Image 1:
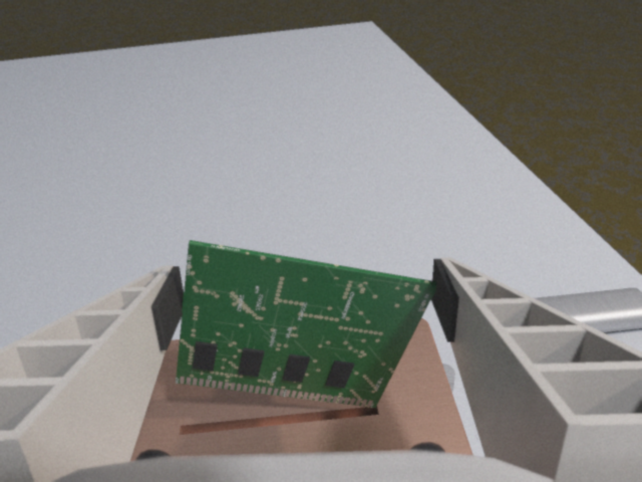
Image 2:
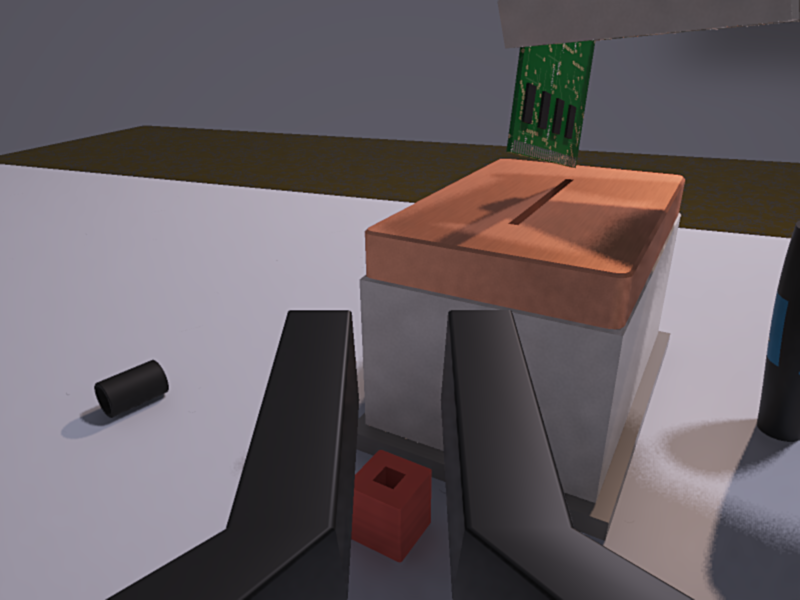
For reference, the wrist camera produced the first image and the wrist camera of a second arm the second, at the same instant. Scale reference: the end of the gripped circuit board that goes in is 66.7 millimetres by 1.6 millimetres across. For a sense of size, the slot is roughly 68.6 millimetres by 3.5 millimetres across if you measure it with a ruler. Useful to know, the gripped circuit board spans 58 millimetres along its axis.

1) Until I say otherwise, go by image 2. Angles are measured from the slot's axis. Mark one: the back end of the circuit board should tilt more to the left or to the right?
left
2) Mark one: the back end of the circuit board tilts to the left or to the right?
right
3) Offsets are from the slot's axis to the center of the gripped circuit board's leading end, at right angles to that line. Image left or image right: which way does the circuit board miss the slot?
Image left
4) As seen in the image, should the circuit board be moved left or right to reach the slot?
Right
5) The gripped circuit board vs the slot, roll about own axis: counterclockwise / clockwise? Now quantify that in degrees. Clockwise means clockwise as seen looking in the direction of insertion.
5 deg clockwise
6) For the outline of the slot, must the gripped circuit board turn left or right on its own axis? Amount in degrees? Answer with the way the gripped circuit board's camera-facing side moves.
5 deg right
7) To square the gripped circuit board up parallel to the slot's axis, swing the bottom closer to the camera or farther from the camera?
farther
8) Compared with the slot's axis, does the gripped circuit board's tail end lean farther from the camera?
yes
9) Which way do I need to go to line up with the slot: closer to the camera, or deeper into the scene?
Closer to the camera.
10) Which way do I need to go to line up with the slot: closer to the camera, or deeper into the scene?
Closer to the camera.
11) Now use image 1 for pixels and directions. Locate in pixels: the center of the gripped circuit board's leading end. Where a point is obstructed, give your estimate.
[278, 394]
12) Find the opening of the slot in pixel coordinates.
[279, 420]
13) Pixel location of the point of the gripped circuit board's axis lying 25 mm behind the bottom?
[293, 344]
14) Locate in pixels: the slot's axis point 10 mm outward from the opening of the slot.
[277, 403]
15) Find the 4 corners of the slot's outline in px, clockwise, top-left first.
[180, 425], [377, 405], [379, 414], [178, 435]
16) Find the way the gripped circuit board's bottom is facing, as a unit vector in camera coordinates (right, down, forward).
[-0.23, 0.77, 0.59]
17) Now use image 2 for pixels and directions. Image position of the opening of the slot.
[545, 199]
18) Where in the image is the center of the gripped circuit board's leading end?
[545, 161]
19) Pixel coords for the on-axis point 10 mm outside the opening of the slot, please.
[547, 171]
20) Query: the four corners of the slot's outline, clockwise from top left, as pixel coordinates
[507, 223], [565, 178], [574, 179], [518, 225]
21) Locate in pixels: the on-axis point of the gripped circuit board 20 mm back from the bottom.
[553, 103]
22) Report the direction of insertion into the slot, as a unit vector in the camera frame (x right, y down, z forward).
[0.01, 0.91, 0.42]
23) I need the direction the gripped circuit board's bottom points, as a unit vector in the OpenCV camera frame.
[-0.10, 0.98, 0.19]
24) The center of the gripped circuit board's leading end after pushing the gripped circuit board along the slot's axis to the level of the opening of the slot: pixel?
[542, 198]
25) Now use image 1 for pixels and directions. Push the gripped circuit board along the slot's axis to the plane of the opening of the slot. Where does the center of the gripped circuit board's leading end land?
[281, 416]
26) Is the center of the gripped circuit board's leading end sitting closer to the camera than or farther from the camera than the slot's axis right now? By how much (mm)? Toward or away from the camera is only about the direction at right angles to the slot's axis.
1.3 mm farther
